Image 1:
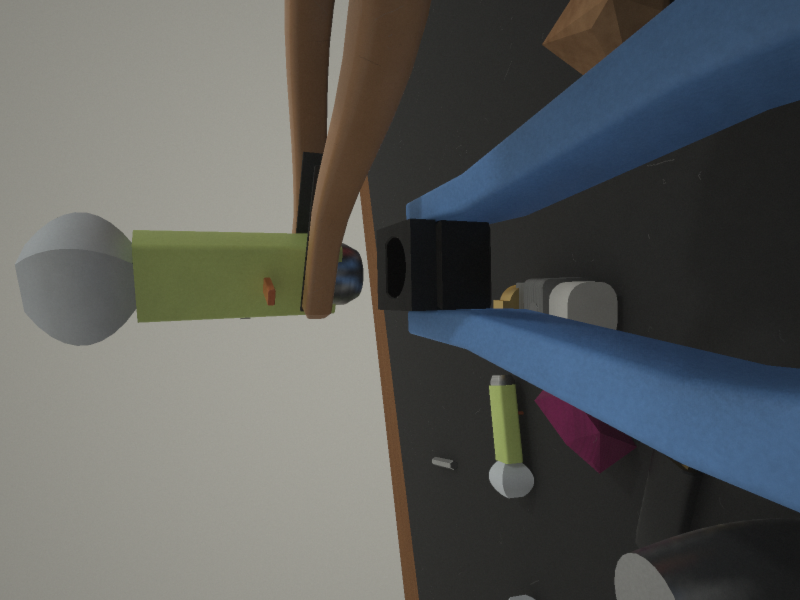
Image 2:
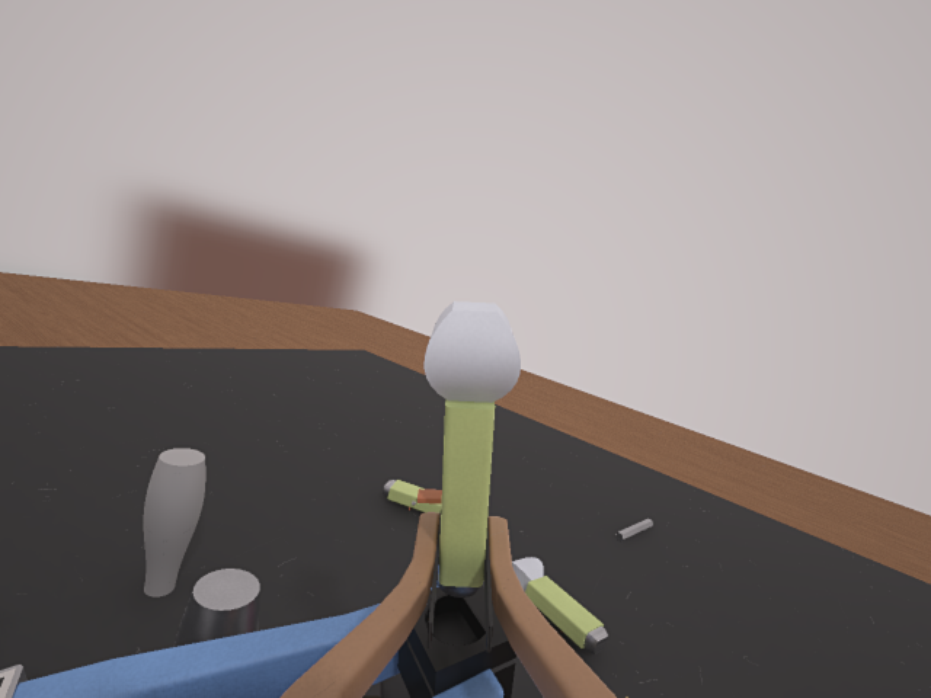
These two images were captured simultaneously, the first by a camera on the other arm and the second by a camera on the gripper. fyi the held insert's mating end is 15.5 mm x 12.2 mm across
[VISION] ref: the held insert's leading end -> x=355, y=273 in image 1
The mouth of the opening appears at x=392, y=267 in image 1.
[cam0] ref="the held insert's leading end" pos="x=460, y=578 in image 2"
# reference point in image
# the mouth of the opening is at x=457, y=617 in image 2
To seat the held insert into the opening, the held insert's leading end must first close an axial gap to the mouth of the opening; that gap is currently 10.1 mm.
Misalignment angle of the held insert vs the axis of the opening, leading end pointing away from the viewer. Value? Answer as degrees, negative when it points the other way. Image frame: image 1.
+1
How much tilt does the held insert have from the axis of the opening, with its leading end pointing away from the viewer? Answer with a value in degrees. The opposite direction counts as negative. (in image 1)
+1
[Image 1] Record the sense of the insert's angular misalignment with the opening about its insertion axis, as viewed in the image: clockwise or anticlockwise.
clockwise
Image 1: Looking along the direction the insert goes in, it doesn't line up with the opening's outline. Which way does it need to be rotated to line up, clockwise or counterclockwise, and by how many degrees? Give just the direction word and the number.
counterclockwise 29
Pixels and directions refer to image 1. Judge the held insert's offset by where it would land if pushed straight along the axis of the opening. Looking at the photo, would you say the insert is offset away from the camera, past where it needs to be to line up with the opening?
Yes
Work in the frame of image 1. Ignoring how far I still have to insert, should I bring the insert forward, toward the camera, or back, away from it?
I should bring it forward.
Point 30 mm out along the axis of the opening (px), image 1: x=276, y=267
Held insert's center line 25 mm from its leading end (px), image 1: x=254, y=275
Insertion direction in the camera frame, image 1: [0.92, -0.03, 0.40]
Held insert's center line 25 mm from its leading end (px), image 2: x=465, y=490
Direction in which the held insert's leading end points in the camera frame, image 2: [-0.05, 0.96, 0.27]
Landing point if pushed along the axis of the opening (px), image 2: x=458, y=611
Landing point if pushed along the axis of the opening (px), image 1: x=391, y=273
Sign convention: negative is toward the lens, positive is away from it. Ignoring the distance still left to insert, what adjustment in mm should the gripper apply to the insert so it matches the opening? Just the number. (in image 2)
-1.8
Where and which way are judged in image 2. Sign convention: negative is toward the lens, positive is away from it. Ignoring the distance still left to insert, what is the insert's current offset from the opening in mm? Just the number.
1.8
